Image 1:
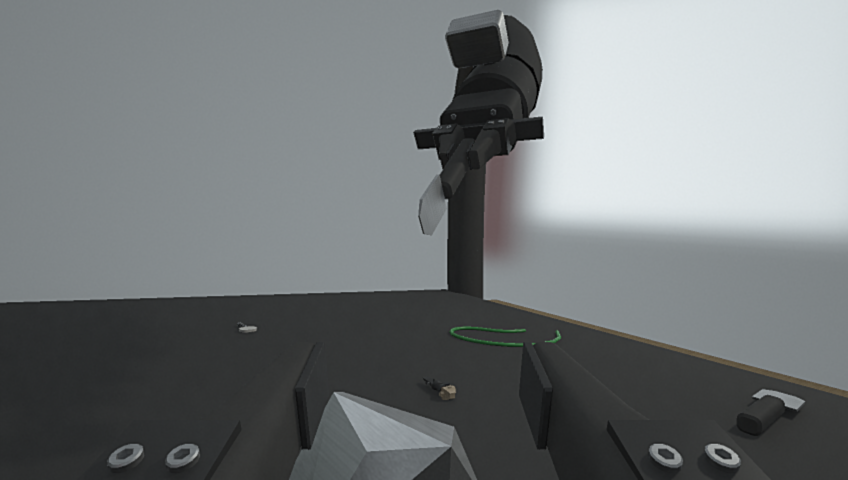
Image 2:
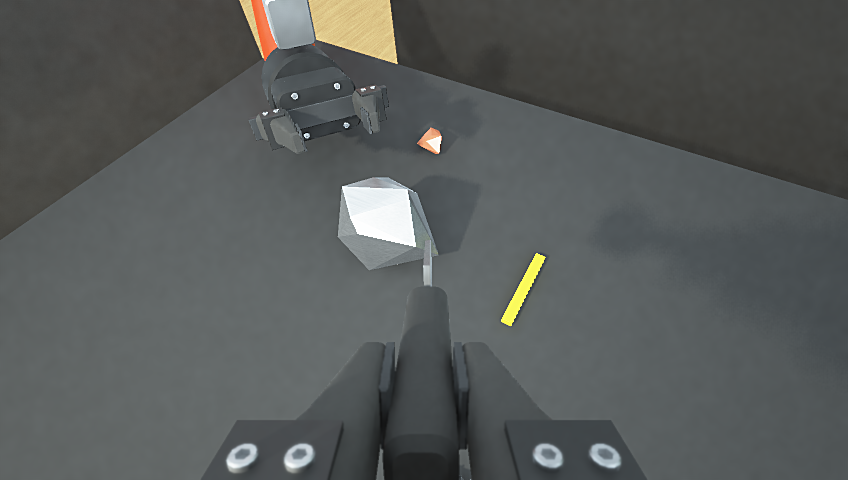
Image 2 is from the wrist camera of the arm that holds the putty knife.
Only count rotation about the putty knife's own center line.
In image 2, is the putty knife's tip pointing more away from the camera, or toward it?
away
